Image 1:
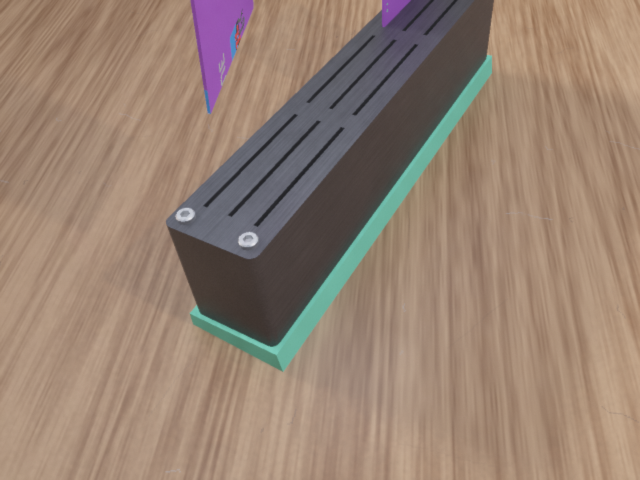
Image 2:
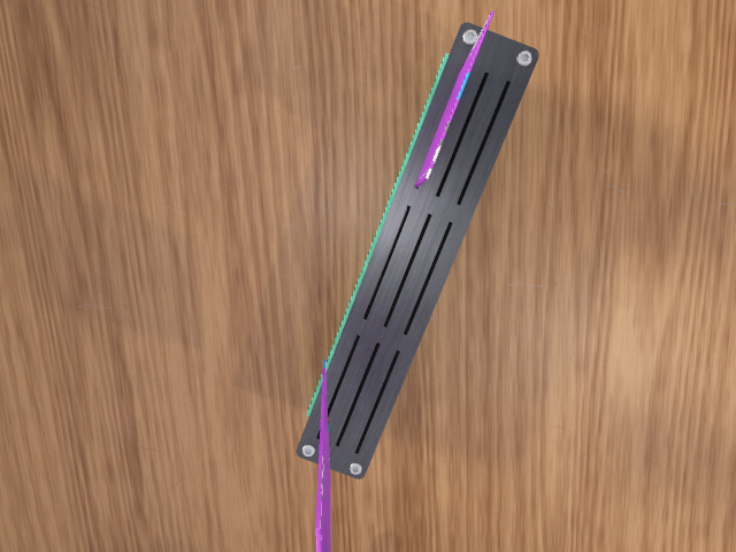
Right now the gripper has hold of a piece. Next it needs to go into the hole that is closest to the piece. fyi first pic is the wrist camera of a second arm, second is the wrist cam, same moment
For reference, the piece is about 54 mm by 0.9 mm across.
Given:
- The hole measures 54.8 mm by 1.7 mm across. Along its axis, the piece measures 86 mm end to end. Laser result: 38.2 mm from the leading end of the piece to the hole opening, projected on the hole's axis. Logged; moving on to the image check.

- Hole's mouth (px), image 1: x=253, y=157
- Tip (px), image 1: x=232, y=56
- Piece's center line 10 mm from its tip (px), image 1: x=229, y=25
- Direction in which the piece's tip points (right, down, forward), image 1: [-0.02, 0.63, 0.78]
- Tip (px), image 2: x=327, y=425
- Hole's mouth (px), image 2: x=337, y=388
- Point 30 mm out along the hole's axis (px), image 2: x=329, y=416
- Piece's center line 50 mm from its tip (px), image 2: x=325, y=517
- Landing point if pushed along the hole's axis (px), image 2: x=337, y=388
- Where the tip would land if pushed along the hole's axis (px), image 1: x=253, y=157

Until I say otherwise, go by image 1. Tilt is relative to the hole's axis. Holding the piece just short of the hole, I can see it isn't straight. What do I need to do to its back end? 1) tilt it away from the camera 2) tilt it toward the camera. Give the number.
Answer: 1

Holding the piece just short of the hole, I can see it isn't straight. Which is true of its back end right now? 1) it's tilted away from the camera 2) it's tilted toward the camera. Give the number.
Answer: 2

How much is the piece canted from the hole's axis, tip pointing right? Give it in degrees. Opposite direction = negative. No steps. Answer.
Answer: -5

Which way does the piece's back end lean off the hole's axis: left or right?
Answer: Right

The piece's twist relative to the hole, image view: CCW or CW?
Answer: CCW

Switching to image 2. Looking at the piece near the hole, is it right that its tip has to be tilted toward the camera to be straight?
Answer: No

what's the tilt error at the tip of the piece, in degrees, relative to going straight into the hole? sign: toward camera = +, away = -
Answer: +2°
